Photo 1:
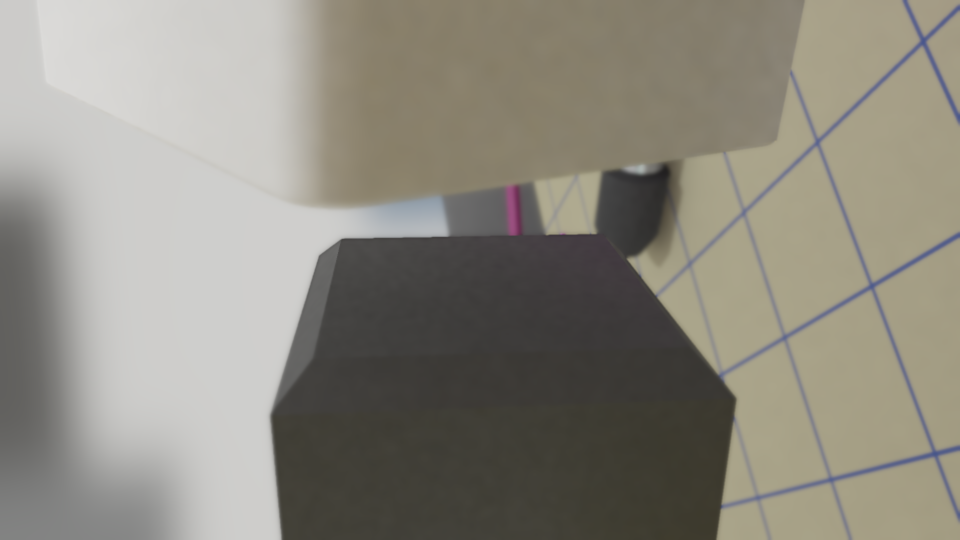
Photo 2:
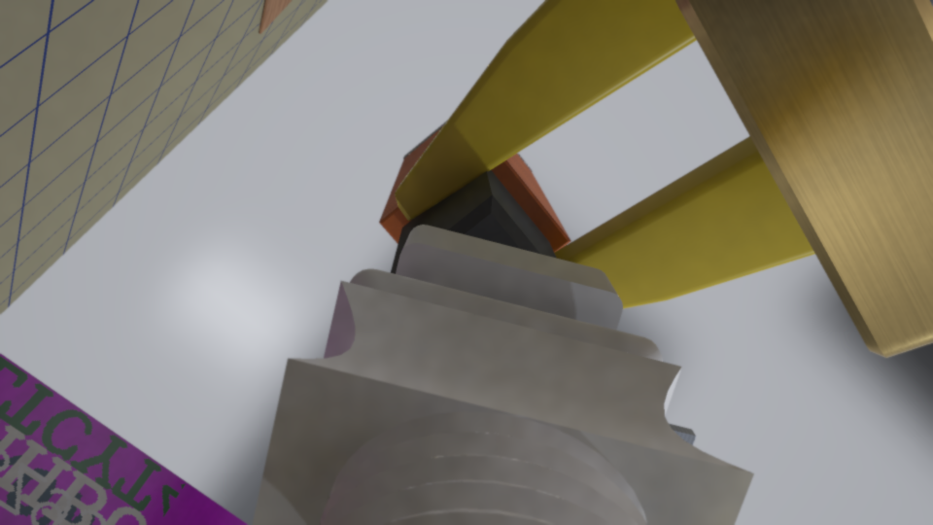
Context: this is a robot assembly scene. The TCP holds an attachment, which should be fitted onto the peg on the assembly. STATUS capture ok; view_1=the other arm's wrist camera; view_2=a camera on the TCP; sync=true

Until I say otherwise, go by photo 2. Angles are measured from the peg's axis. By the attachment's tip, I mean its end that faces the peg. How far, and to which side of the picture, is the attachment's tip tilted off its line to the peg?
2° to the right
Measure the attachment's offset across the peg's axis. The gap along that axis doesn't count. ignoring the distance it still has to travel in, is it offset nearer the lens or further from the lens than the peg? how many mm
further from the lens, 6 mm
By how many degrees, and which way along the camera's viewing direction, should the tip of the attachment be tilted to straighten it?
3° toward the camera
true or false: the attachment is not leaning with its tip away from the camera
false
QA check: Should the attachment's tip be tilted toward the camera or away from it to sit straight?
The tip should be tilted 3° toward the camera.
